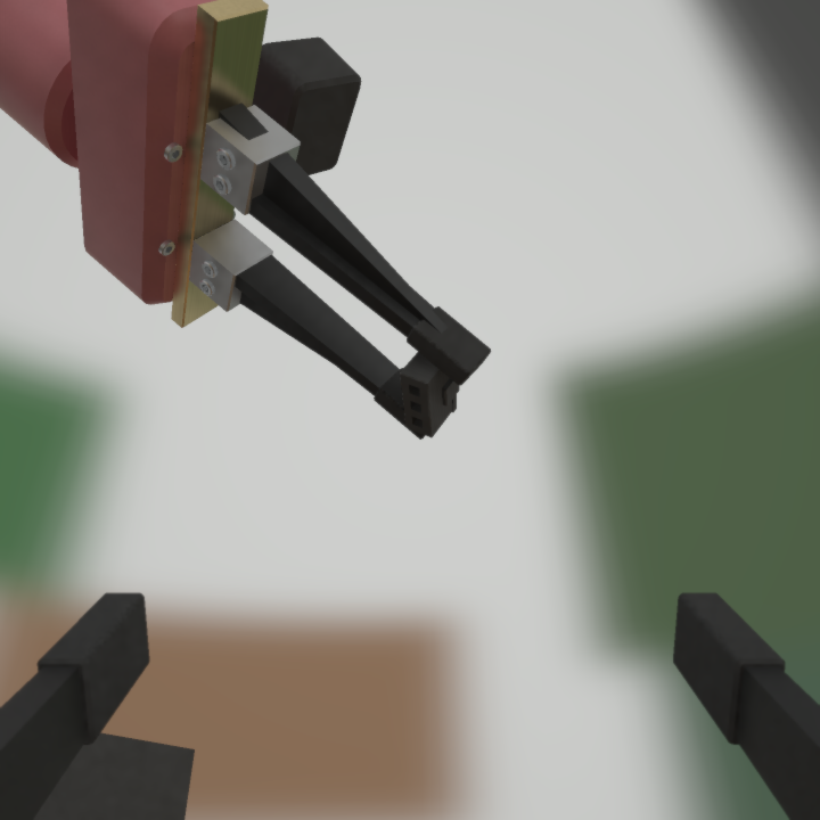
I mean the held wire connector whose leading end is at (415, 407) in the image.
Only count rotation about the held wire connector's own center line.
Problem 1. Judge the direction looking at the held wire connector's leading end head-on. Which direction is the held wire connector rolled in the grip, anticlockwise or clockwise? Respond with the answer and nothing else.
Anticlockwise
